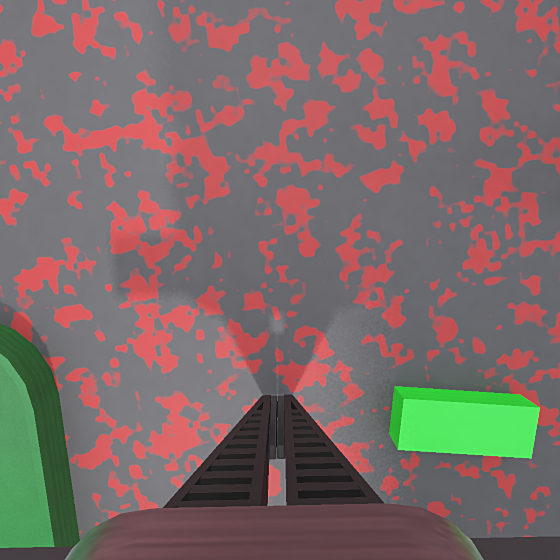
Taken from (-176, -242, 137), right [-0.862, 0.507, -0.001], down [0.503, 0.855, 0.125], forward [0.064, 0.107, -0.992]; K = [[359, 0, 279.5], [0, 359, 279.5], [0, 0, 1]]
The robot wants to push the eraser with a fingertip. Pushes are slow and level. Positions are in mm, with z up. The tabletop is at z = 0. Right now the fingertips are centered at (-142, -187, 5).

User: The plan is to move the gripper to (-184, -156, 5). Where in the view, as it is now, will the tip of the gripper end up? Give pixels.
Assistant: (409, 414)

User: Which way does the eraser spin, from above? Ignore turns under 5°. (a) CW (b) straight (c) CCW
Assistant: b
